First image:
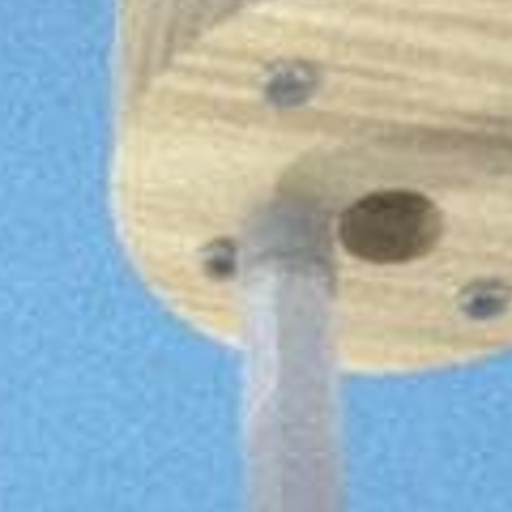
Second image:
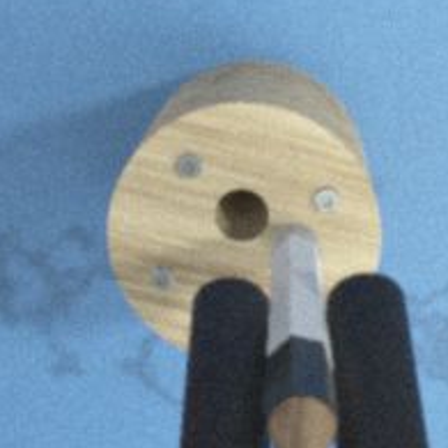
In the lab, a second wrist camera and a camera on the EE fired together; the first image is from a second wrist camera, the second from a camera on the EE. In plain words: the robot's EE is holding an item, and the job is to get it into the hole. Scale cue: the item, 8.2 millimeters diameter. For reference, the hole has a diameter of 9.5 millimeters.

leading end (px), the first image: (285, 220)
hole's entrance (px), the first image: (391, 228)
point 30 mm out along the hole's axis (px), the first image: (416, 508)
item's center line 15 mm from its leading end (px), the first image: (289, 361)
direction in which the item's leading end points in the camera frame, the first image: [-0.01, -0.83, 0.56]
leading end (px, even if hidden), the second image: (295, 244)
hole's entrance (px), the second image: (241, 215)
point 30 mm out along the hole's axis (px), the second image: (232, 271)
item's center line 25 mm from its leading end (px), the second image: (297, 288)
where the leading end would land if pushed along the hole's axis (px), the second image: (295, 239)
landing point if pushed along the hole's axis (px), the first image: (283, 195)
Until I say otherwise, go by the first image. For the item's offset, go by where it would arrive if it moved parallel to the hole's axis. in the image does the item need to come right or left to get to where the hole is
right
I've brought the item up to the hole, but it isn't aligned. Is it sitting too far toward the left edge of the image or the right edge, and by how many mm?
The left edge, 9.0 mm
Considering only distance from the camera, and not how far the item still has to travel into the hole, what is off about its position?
It is too close to the camera
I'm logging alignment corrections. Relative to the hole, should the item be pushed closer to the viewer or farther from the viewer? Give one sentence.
It should be pushed farther from the viewer.
